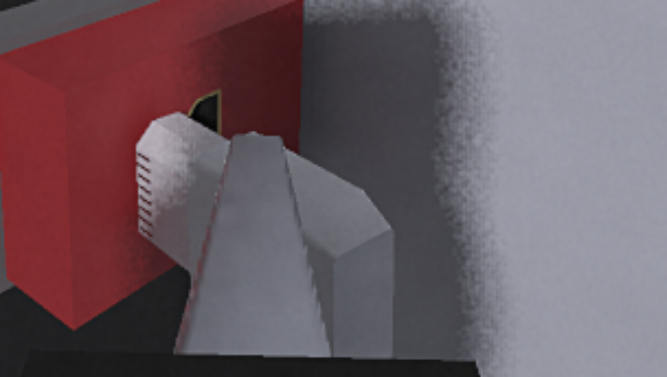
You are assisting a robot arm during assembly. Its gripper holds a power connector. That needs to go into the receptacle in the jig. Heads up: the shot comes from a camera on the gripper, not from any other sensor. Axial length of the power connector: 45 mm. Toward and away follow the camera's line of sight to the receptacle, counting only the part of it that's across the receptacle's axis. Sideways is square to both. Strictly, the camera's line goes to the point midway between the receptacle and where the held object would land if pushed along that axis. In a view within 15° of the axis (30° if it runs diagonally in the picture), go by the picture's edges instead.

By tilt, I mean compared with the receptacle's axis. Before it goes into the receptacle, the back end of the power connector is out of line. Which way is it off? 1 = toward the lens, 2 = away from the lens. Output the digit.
1
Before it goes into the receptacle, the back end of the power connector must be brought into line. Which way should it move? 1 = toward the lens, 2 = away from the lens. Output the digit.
2
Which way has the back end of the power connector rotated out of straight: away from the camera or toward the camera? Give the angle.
Toward the camera, 8°
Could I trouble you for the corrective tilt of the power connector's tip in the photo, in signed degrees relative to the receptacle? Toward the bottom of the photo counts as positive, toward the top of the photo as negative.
+4°
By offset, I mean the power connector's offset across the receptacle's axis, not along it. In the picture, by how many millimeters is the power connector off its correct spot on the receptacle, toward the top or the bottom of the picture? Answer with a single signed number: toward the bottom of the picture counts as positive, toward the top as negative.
+6.2 mm
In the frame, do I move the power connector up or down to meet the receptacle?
up
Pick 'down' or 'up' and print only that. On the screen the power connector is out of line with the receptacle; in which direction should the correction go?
up
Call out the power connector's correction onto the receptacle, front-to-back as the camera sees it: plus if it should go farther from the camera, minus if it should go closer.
+10.6 mm
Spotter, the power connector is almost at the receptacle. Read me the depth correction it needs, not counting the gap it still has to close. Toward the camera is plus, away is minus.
-10.6 mm
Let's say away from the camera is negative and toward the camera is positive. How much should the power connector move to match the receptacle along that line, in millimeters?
-10.6 mm
